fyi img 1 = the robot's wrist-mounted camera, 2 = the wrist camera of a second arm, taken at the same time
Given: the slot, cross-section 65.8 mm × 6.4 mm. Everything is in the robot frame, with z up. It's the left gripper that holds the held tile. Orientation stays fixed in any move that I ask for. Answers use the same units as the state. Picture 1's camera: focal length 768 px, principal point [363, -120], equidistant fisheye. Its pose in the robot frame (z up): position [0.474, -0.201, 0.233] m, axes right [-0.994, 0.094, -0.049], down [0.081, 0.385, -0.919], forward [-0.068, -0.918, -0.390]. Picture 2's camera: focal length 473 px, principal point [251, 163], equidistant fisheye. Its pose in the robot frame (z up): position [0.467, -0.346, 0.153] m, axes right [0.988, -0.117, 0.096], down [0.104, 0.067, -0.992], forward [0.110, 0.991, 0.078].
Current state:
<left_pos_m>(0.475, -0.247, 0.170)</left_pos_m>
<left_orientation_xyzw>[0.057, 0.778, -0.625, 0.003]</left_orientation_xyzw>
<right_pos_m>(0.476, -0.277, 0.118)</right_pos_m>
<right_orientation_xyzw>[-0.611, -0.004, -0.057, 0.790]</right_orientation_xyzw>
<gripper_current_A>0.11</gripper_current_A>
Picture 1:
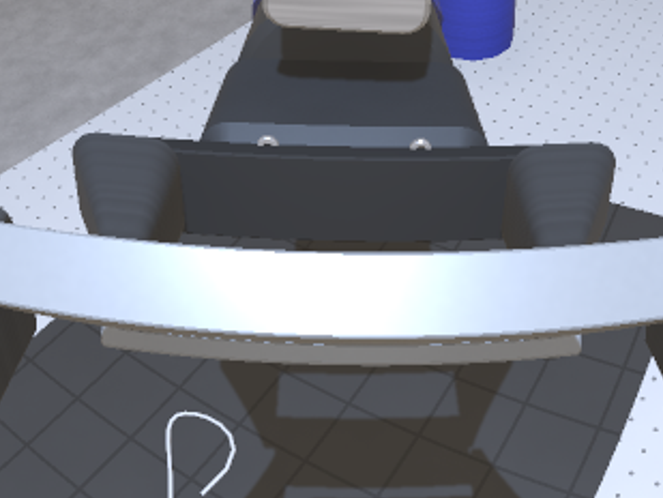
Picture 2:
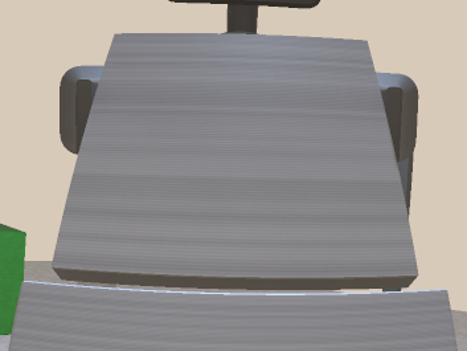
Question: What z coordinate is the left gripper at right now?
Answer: 0.170
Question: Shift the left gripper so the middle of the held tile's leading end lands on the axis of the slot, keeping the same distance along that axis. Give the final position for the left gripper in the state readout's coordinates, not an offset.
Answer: (0.475, -0.247, 0.170)
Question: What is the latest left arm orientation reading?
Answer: [0.057, 0.778, -0.625, 0.003]
